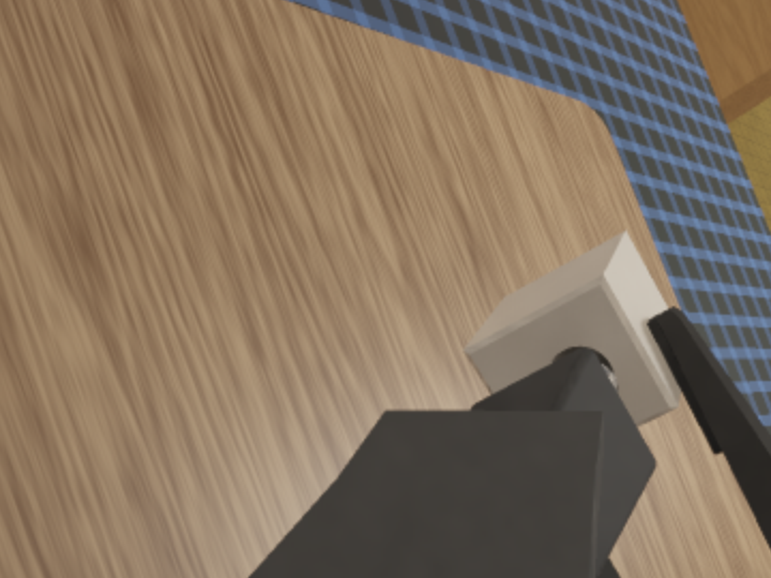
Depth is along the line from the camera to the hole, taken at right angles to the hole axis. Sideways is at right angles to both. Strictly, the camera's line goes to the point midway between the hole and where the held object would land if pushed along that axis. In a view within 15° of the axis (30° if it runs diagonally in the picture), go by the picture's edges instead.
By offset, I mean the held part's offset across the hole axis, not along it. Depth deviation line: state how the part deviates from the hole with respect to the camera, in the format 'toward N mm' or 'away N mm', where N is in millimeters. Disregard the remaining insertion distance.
toward 1.4 mm
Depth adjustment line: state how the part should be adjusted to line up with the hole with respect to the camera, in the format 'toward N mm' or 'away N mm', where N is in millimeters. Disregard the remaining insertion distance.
away 1.4 mm
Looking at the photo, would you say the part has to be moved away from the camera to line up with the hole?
Yes
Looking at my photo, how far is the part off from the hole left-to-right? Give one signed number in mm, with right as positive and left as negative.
+1.8 mm
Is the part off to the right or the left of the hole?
It's off to the right.
